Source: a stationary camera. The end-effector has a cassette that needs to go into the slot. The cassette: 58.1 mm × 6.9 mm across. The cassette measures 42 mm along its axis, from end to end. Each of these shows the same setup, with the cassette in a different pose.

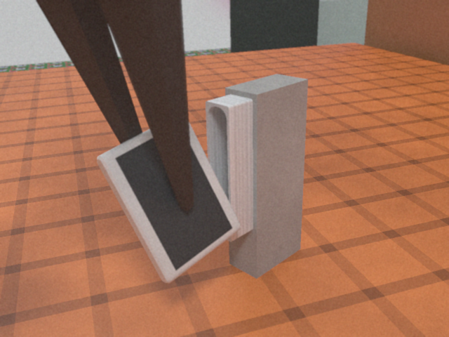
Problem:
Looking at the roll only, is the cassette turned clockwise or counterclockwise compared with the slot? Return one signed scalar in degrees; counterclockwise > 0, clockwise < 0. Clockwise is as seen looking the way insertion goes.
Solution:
25
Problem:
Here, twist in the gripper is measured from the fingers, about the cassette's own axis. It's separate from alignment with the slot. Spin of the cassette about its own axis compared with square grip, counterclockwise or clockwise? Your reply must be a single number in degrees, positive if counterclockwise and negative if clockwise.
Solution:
25
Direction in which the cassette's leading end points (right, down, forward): [0.72, -0.46, 0.52]

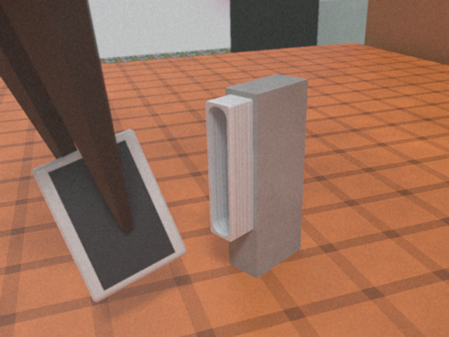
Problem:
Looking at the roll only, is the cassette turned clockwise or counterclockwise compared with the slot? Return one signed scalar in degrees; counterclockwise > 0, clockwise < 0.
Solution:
25
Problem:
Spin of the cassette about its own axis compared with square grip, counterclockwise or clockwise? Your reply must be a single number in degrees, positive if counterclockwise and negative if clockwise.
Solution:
29
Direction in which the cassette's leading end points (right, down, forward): [0.84, -0.40, 0.36]

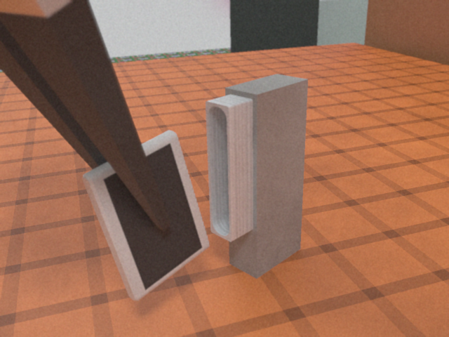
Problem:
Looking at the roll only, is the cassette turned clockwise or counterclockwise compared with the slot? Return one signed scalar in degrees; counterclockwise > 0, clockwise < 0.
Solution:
8
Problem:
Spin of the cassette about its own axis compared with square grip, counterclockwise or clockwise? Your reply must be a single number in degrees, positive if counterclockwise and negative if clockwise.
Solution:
8
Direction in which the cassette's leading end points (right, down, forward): [0.69, -0.43, 0.58]

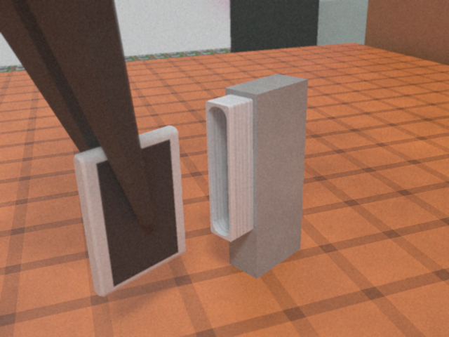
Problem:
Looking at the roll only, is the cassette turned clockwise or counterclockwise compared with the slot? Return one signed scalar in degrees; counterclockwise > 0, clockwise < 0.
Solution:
0
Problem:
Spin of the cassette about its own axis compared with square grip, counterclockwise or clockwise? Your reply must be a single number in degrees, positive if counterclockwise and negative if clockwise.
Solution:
0
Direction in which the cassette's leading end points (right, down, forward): [0.71, -0.29, 0.64]

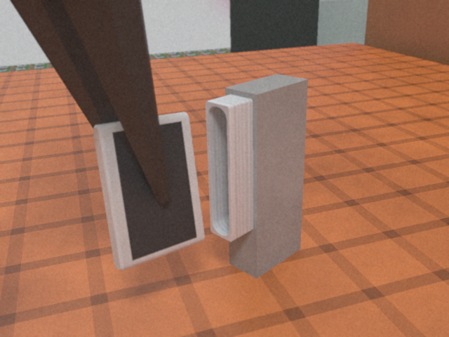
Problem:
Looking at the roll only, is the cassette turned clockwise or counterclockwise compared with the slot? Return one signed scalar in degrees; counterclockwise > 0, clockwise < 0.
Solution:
14
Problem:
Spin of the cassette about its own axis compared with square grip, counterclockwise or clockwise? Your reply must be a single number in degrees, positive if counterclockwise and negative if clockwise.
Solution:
14
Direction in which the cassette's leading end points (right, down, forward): [0.76, -0.19, 0.62]

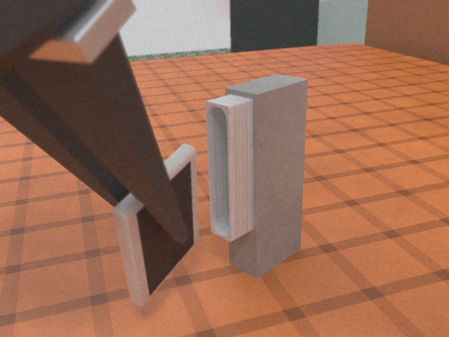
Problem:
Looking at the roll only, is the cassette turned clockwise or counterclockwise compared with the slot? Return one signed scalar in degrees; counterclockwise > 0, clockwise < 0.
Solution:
-14
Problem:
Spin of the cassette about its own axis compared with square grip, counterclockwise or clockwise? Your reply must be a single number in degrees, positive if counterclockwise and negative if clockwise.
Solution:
-14
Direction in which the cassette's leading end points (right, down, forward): [0.53, -0.56, 0.63]
